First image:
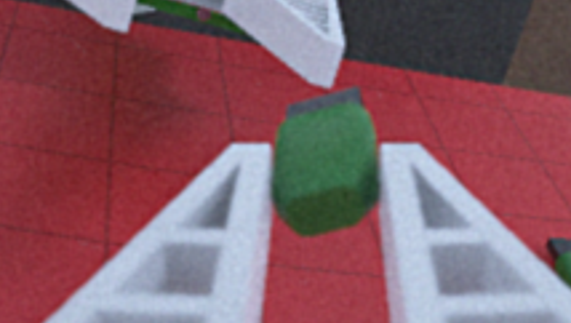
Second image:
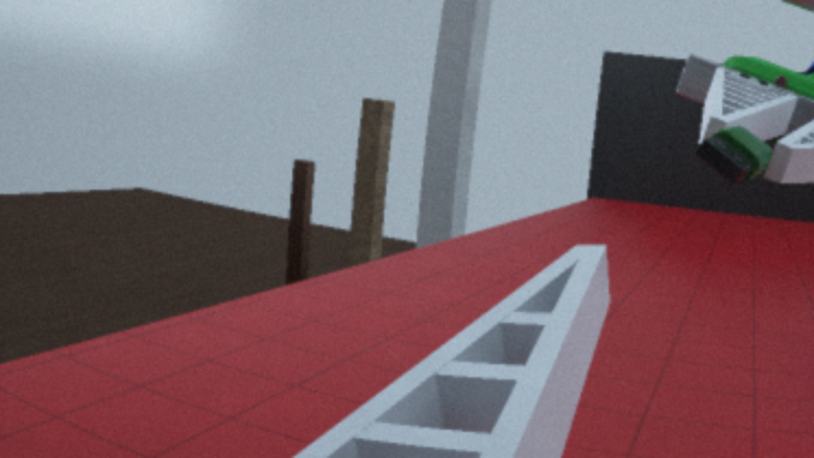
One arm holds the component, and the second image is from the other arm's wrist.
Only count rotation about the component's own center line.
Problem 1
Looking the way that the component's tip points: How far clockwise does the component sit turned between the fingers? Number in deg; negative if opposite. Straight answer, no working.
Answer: -16
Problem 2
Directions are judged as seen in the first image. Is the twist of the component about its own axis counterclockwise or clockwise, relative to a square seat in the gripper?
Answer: counterclockwise
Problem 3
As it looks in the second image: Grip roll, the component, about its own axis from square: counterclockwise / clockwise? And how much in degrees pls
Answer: 16° clockwise
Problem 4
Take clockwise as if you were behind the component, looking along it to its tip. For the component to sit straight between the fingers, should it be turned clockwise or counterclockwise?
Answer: clockwise
